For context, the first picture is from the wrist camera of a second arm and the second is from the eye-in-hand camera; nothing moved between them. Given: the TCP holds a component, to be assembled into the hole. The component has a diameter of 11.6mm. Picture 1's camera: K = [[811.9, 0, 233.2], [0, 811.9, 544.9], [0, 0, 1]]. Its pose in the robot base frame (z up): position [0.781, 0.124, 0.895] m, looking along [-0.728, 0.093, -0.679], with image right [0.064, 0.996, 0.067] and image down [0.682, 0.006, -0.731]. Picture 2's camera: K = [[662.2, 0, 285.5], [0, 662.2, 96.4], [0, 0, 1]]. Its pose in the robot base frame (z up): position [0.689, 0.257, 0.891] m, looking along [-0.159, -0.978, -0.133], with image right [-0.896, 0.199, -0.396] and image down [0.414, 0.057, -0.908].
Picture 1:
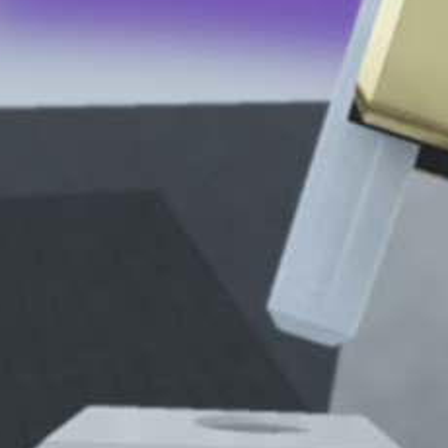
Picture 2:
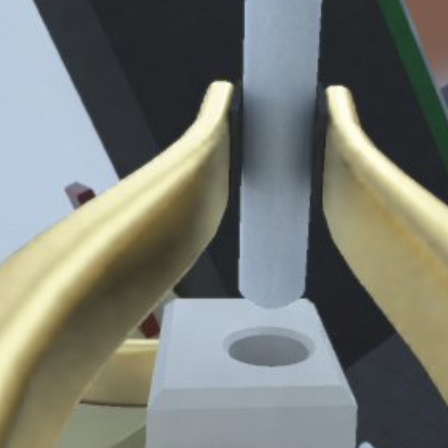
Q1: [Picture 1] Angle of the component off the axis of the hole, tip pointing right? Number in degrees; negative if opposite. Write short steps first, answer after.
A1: Tip at [305, 336]
20 mm back along its center line: [359, 174]
If it were straight, that would be at [315, 166]
The difference has a component of 43.8 px right
At about 8.28 px/mm, that's 43.8 / 8.28 = 5.3 mm
Its rear end leans asin(5.3 / 20) = 15° that way, so its tip points left
=> -15
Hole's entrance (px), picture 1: [258, 423]
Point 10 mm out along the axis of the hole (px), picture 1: [261, 346]
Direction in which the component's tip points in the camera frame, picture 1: [-0.30, 0.91, 0.30]
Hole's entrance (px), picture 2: [268, 345]
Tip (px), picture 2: [271, 295]
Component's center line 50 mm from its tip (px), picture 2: [282, 18]
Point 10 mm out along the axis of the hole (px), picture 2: [270, 292]
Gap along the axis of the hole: 11.4 mm
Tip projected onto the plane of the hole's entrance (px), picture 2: [269, 358]
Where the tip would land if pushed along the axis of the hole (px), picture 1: [300, 425]
